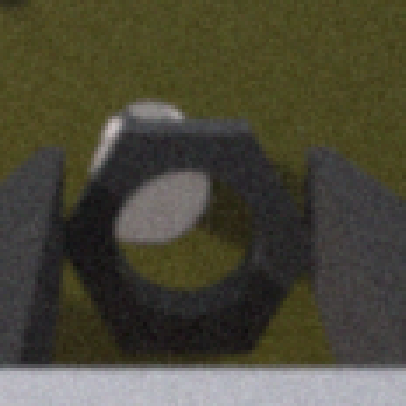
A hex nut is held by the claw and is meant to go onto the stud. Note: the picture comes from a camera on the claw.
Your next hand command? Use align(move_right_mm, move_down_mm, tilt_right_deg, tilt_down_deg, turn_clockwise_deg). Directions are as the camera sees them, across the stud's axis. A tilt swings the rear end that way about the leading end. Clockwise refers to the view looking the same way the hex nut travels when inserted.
align(-4.1, -3.0, 0, -2, 0)
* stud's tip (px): x=150, y=186
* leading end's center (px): x=184, y=222
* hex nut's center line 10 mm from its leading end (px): x=186, y=238
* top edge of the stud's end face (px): x=150, y=130
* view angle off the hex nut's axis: 11°
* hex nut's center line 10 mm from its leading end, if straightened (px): x=186, y=234
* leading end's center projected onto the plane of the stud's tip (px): x=182, y=209
